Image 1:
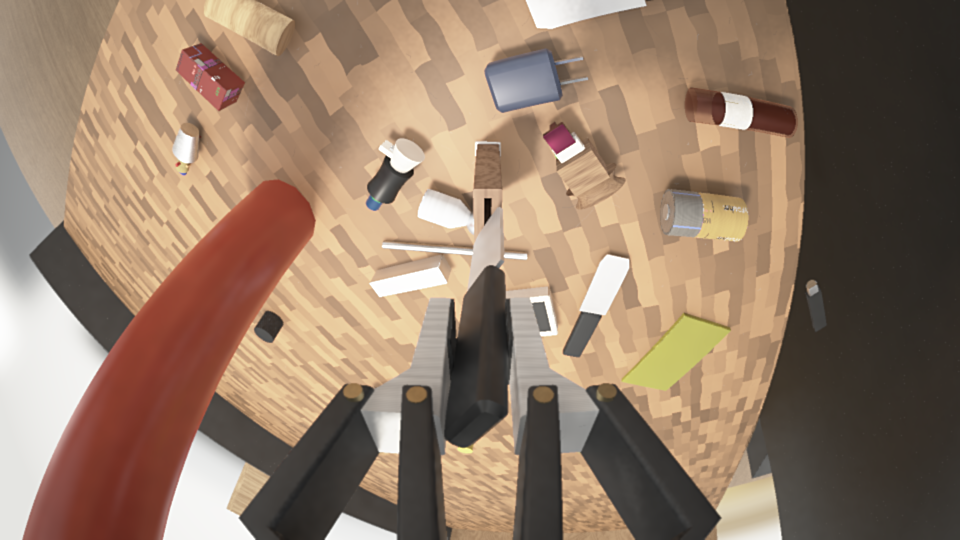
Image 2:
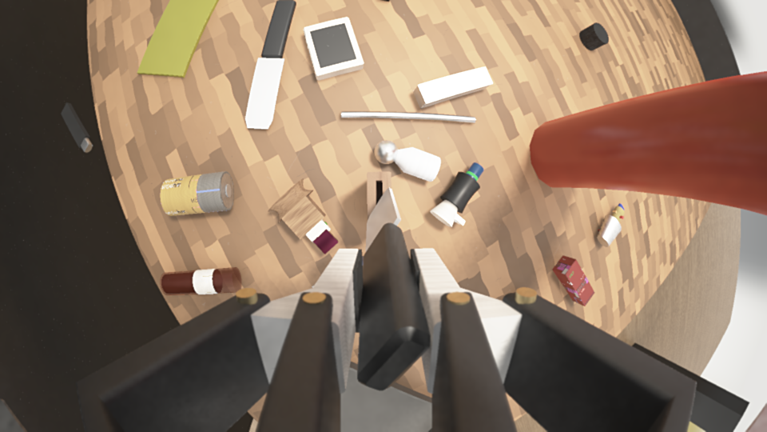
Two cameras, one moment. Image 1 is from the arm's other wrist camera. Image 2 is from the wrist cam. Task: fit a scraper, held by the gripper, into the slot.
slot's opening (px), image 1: (487,219)
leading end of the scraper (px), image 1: (488,221)
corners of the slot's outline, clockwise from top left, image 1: (483,197), (491,198), (491,240), (483,240)
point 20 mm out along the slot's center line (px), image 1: (487,241)
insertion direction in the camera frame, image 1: [0.02, -0.66, 0.75]
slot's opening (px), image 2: (379,202)
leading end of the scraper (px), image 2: (378,202)
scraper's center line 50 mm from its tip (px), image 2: (381,229)
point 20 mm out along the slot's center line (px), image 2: (379,203)
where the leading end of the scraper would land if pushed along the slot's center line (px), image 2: (378,202)
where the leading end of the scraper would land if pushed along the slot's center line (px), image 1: (488,219)

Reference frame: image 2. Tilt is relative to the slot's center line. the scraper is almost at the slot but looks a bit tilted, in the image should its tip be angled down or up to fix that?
its tip should be angled down.

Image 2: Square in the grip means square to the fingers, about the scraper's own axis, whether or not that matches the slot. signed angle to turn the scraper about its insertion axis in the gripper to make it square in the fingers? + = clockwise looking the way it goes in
-32°

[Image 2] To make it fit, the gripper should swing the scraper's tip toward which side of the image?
Right

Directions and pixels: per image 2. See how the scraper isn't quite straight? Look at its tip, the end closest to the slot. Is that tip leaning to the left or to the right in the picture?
Left

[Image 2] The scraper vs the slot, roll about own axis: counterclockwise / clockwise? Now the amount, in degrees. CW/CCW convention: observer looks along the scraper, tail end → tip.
clockwise, 33°

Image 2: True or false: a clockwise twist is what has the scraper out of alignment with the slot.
True

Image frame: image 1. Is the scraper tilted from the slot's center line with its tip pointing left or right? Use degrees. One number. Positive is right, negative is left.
1
